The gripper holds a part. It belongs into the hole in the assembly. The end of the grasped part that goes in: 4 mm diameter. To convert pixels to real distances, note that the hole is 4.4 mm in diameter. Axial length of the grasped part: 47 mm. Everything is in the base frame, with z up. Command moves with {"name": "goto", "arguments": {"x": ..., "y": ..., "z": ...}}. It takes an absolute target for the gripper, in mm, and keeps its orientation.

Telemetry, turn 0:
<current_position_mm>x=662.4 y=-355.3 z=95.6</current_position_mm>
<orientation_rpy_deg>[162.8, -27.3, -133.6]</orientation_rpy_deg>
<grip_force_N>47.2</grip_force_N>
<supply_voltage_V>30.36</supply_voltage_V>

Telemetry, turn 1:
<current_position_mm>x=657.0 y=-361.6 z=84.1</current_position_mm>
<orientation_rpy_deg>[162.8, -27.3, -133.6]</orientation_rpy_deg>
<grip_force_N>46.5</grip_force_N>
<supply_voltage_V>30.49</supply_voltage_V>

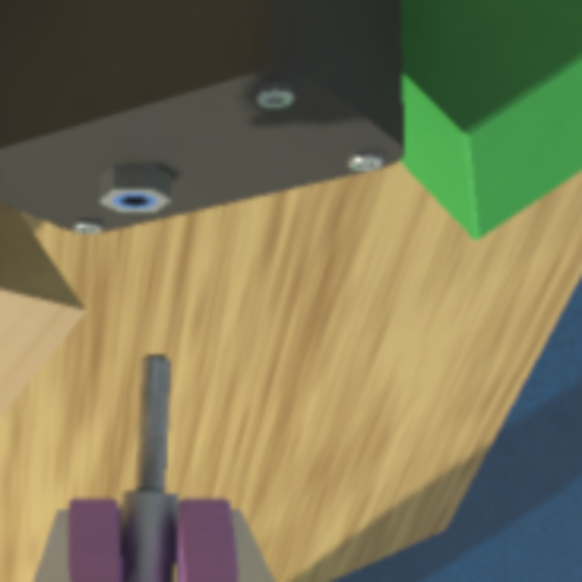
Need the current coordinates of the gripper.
x=657.0 y=-361.6 z=84.1
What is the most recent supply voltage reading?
30.49 V
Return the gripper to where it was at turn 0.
{"name": "goto", "arguments": {"x": 662.4, "y": -355.3, "z": 95.6}}
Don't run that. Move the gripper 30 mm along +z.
{"name": "goto", "arguments": {"x": 657.0, "y": -361.6, "z": 114.1}}
